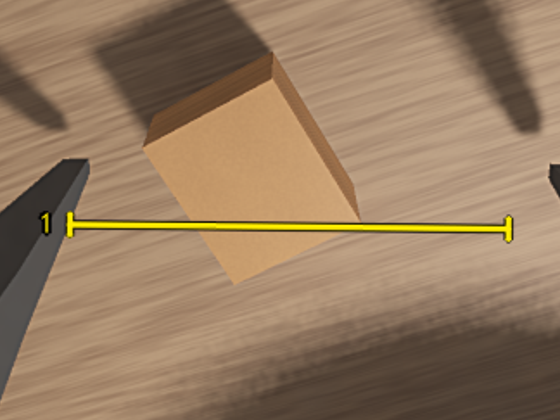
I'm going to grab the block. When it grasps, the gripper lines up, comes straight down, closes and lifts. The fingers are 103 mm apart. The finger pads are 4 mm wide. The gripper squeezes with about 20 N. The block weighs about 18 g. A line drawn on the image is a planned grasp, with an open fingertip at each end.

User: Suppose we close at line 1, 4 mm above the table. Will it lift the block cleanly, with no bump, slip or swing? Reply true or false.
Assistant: false
